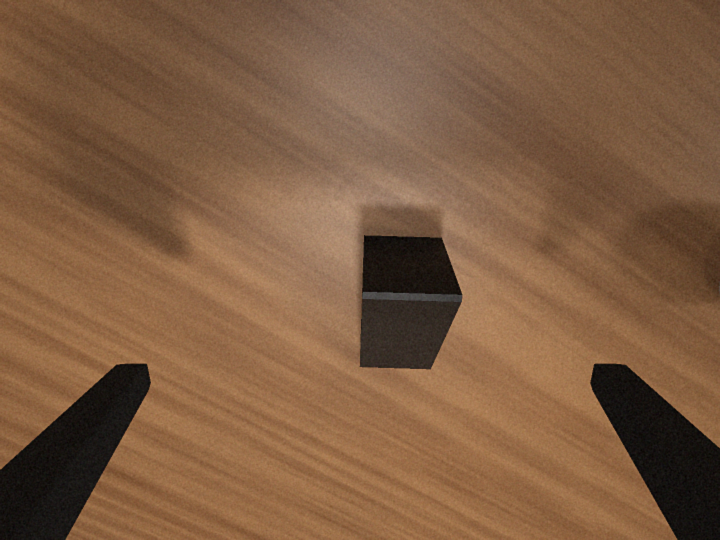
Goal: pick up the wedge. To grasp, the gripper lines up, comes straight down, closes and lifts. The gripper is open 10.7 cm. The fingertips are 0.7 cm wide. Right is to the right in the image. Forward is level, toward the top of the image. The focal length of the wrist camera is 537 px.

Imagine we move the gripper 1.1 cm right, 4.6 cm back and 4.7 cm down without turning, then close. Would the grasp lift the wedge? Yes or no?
No
